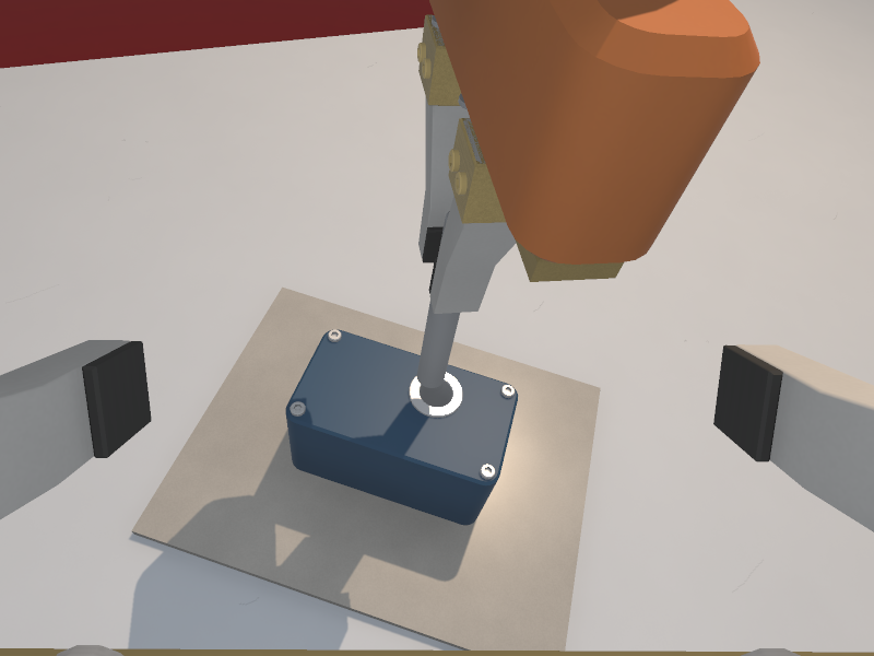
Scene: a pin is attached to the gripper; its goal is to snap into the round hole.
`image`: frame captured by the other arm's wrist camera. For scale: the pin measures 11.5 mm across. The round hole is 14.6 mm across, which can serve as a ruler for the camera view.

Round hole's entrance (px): (436, 391)
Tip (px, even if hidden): (430, 378)
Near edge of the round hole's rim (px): (432, 405)
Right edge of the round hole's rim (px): (452, 396)
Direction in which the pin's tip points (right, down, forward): [-0.13, 0.63, 0.77]
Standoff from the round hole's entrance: 14.1 mm
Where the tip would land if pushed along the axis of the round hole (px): (426, 395)

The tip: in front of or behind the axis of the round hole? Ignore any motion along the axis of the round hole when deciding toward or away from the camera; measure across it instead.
In front

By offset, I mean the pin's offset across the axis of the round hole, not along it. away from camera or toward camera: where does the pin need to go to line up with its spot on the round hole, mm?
away from camera, 3.0 mm

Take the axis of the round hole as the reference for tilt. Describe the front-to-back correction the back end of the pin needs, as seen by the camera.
Leaning toward the camera

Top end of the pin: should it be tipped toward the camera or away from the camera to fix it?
toward
